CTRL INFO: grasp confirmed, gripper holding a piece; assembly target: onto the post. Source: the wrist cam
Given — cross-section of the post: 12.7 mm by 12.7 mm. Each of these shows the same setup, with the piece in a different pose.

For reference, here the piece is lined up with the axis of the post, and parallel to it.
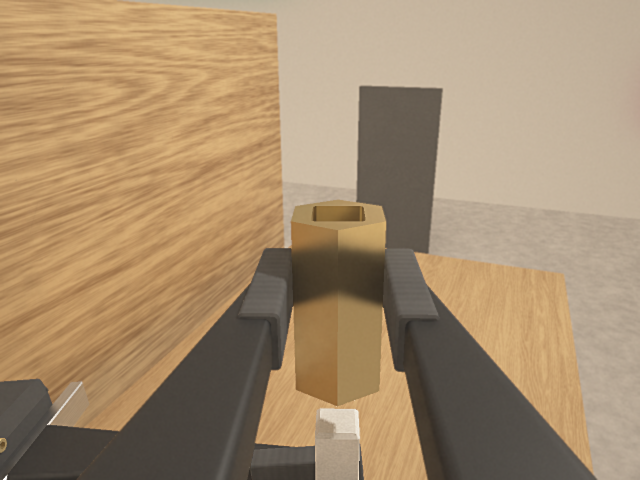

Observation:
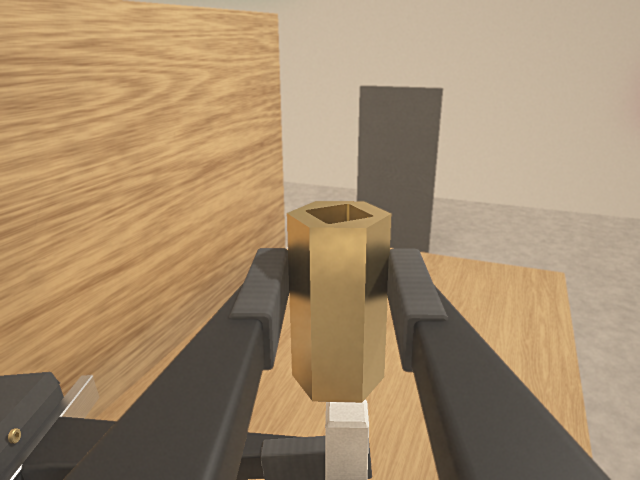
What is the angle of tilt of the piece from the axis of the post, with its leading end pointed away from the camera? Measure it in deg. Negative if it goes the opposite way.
0.0

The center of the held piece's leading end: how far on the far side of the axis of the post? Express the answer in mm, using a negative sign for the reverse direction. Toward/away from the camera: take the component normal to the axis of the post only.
-4.1

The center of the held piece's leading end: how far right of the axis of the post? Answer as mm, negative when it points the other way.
-2.7

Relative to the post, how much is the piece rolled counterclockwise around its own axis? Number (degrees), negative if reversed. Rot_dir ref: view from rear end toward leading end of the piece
29.1

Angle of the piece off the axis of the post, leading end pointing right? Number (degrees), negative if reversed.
0.0

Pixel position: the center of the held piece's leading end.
(337, 377)

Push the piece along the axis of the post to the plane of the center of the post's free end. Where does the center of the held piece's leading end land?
(337, 418)

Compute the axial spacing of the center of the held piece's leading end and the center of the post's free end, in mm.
14.4 mm

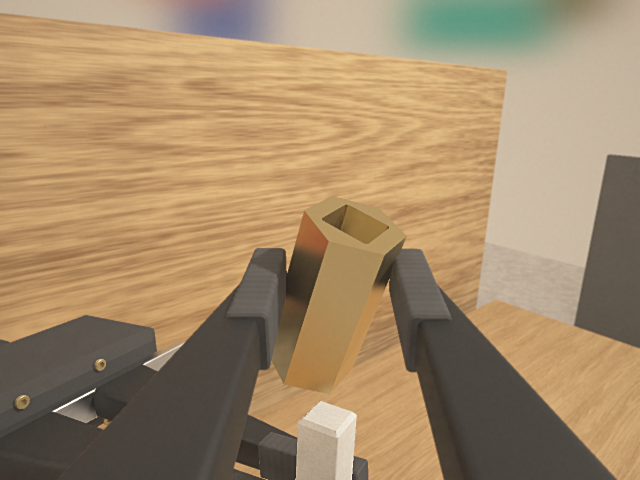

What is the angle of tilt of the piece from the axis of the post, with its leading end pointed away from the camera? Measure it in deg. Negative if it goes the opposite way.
17.7

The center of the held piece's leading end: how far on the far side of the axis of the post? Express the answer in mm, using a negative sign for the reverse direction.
9.4

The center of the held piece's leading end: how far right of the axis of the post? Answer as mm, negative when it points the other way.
-6.2

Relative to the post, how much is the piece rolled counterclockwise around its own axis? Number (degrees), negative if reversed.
-1.6

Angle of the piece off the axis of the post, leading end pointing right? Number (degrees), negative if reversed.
-12.2

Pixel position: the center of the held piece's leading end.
(309, 360)

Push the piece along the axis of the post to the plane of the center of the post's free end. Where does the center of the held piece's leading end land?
(307, 395)

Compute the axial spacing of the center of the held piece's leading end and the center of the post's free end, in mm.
11.7 mm

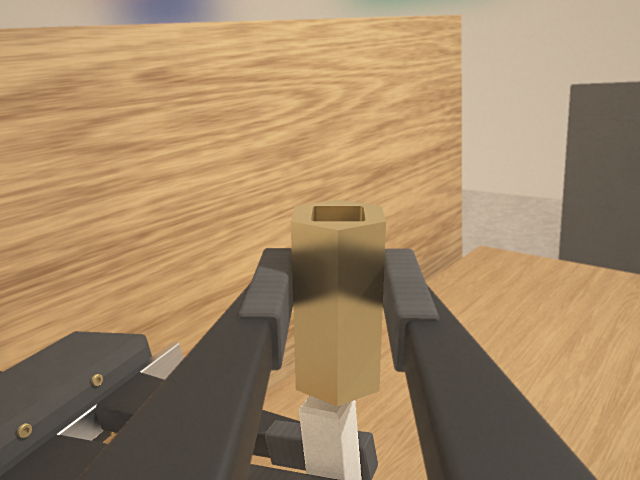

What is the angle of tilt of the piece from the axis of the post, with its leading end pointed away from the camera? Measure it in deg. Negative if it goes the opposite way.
2.4

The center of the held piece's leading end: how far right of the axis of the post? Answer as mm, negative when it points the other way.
3.6

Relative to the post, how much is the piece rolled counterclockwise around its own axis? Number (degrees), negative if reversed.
22.2

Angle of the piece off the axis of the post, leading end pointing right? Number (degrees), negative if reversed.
-4.6

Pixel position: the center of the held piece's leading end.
(337, 376)

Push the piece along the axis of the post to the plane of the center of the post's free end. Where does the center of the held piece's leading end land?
(339, 397)

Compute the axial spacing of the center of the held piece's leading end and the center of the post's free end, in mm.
6.8 mm

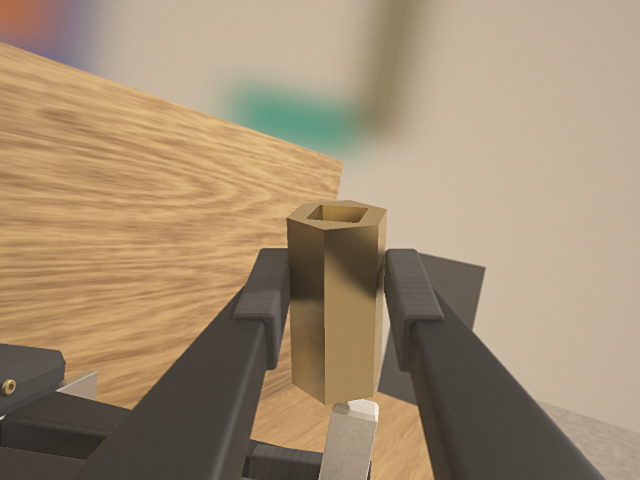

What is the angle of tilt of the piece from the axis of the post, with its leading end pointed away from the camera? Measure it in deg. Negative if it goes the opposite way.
18.7

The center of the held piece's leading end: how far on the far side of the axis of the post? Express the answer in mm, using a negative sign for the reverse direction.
0.9

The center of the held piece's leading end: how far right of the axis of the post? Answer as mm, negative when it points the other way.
-6.7

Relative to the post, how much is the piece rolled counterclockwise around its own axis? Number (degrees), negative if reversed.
-6.3

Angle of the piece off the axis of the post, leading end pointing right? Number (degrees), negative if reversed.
8.2

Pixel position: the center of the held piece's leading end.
(337, 376)

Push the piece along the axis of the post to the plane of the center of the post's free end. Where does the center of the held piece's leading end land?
(333, 398)

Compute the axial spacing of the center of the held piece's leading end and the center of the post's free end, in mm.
6.1 mm

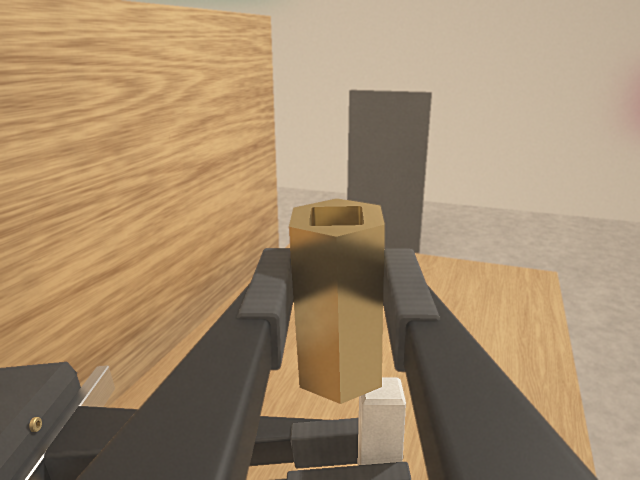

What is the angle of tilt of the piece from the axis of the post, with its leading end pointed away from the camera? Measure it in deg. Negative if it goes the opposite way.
4.6

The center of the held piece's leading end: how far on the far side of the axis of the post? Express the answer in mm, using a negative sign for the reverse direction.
-4.3

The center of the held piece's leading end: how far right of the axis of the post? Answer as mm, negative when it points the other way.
-12.2

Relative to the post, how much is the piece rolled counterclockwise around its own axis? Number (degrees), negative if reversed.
-1.4

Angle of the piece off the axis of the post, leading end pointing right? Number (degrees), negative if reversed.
1.2

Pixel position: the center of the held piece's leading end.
(340, 372)

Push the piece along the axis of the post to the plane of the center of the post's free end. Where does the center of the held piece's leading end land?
(340, 394)

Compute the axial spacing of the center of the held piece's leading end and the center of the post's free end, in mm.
7.5 mm

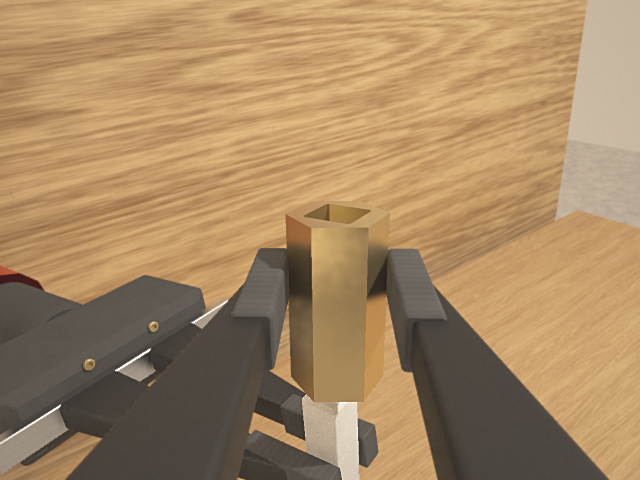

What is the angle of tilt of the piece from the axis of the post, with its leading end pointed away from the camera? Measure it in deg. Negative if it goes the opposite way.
-4.2

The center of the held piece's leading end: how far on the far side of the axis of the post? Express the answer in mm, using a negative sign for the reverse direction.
-8.5

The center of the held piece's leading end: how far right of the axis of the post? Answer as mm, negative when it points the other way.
2.6

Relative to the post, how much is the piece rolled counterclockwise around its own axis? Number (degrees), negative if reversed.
6.7

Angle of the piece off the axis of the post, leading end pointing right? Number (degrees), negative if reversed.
-2.9

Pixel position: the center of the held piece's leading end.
(337, 376)

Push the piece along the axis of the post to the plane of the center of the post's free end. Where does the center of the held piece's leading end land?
(339, 412)

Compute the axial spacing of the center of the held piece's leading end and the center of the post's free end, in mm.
12.9 mm

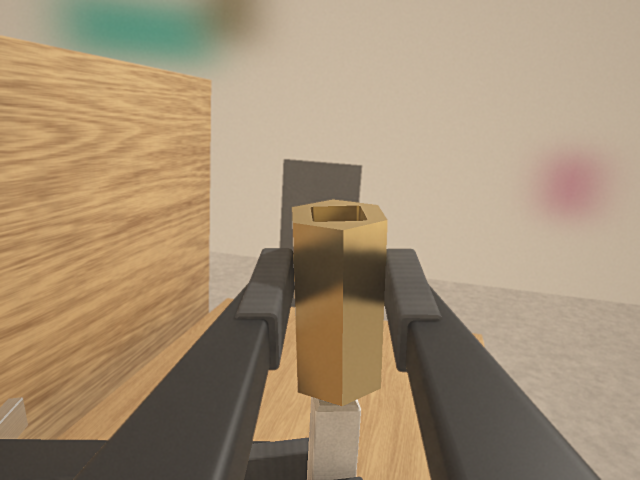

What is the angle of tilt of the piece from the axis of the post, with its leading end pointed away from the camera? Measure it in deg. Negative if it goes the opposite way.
8.9

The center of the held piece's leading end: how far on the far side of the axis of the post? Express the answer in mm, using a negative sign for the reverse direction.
0.1

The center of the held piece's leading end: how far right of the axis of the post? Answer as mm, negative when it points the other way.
0.1

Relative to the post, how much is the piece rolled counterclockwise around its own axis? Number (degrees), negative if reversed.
-2.7

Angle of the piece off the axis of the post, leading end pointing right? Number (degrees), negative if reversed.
2.9

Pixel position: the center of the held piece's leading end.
(337, 376)

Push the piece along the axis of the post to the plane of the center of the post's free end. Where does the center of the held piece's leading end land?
(335, 395)

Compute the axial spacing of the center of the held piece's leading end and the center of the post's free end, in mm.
5.7 mm
